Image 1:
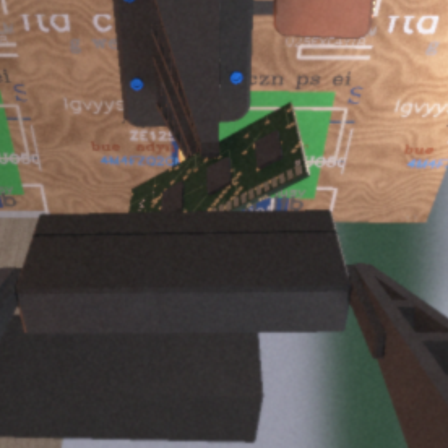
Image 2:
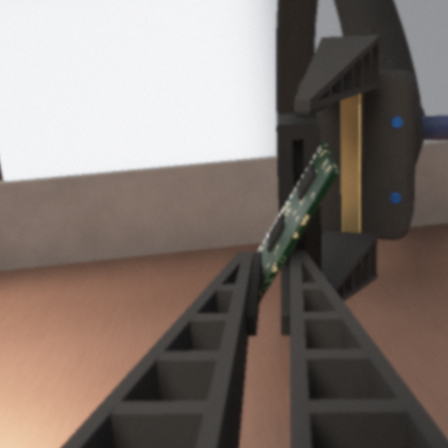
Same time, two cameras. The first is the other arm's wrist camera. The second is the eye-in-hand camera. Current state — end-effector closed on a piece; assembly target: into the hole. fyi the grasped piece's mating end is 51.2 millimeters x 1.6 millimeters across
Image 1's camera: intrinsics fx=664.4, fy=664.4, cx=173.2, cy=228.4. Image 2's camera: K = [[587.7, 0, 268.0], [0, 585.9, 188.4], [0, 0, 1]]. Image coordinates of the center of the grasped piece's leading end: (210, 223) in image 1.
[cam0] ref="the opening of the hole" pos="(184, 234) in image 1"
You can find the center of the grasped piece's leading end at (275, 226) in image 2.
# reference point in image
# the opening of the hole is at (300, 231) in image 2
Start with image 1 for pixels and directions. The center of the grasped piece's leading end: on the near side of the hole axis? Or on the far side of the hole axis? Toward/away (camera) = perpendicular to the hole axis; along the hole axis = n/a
far side
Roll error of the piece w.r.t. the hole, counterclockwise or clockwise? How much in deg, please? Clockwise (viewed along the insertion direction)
clockwise, 31°
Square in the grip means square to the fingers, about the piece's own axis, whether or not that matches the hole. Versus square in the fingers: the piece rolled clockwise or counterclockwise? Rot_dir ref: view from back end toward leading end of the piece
clockwise
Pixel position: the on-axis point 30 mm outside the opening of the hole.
(186, 160)
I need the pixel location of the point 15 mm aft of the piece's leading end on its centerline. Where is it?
(209, 187)
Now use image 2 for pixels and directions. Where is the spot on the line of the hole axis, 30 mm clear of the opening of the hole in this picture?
(302, 272)
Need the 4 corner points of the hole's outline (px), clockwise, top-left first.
(293, 140), (303, 140), (306, 316), (297, 316)
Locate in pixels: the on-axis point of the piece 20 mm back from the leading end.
(273, 253)
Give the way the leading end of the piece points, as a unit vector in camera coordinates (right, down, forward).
[0.04, -0.24, 0.97]
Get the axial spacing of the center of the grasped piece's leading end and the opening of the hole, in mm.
12 mm
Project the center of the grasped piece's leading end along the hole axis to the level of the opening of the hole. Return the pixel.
(276, 213)
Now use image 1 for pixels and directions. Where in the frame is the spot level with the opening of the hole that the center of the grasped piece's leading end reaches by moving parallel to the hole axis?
(210, 257)
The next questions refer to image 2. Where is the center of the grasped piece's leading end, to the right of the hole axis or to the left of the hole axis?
left
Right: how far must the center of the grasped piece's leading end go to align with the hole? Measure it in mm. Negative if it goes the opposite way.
7
